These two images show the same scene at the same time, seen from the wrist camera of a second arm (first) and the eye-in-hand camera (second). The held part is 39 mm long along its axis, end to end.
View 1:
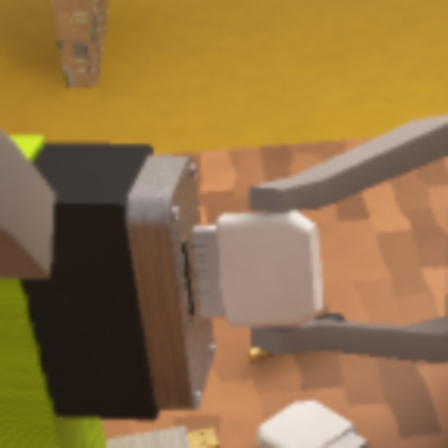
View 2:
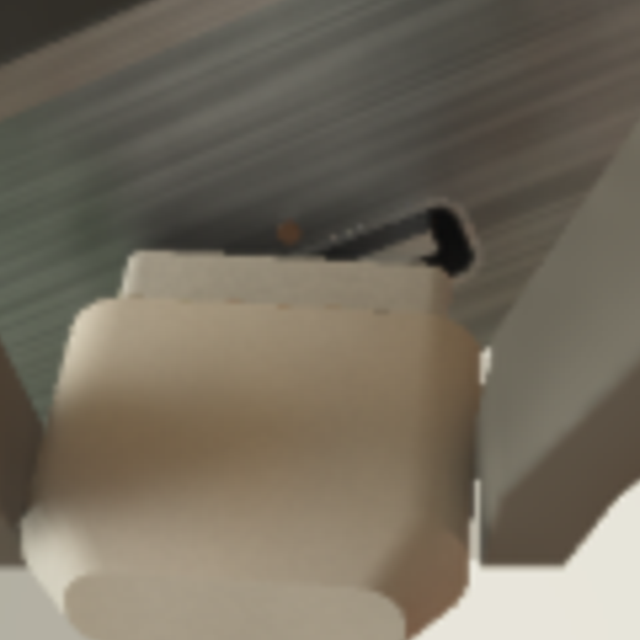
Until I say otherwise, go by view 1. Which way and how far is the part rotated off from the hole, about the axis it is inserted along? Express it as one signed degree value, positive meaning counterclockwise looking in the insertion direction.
-23°
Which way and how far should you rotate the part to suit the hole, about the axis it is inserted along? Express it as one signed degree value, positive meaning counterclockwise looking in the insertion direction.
+23°
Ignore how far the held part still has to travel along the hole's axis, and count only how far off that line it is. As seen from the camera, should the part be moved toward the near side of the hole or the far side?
near
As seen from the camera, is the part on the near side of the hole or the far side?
far
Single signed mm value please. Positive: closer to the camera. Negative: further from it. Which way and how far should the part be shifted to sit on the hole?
1.9
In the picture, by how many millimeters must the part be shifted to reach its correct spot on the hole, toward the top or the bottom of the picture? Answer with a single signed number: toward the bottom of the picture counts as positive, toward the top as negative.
+2.9 mm
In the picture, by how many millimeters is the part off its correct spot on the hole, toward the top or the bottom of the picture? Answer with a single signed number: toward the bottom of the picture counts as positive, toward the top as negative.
-2.9 mm
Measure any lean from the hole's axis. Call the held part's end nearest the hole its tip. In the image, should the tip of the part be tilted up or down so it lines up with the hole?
up
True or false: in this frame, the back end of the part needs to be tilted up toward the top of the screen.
False
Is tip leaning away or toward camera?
away
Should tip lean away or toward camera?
toward
